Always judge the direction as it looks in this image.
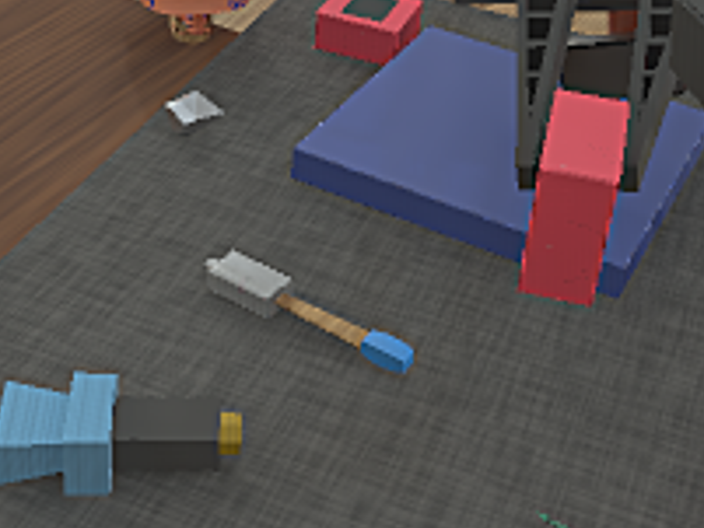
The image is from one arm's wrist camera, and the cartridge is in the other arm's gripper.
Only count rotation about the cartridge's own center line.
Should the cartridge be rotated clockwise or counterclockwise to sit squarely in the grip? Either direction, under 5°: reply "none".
counterclockwise
